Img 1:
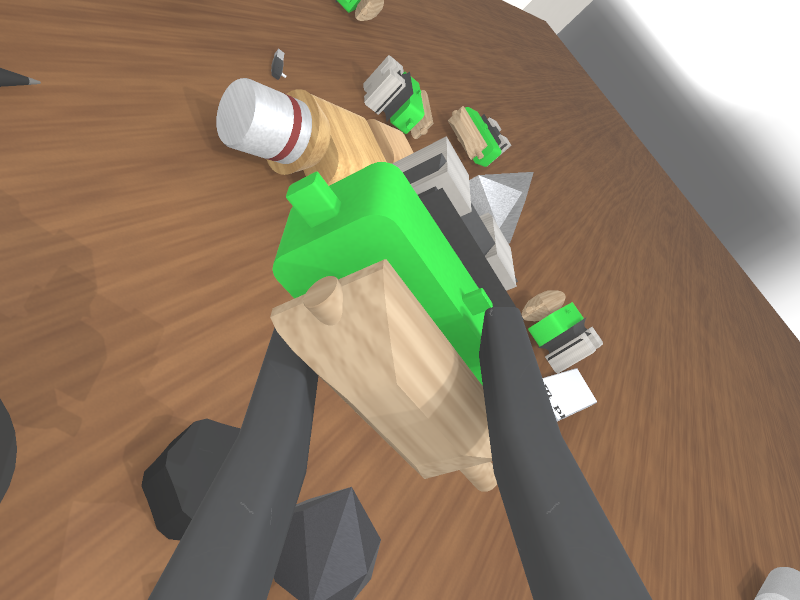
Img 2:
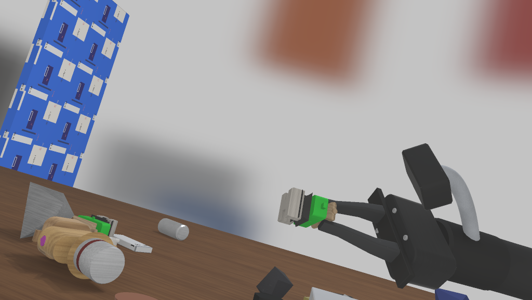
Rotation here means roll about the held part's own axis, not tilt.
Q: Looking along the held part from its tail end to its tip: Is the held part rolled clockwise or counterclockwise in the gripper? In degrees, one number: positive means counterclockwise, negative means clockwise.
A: 30.5
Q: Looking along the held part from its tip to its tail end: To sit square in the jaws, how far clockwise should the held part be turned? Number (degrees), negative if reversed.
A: -30.5
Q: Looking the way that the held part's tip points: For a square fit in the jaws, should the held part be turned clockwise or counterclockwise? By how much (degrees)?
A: Clockwise, 30.5°
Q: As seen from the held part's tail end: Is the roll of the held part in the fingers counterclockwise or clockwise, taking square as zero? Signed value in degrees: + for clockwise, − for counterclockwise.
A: -30.5
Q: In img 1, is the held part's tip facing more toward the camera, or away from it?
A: Away
